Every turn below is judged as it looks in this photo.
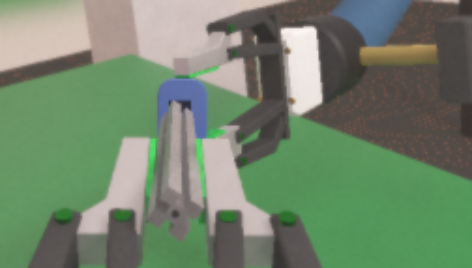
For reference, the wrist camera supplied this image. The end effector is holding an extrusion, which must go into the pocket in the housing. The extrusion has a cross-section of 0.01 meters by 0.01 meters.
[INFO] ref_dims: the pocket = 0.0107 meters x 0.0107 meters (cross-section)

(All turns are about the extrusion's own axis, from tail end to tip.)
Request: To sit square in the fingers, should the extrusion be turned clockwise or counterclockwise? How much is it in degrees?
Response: Counterclockwise, 32°
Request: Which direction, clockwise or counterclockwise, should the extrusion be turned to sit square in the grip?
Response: Counterclockwise
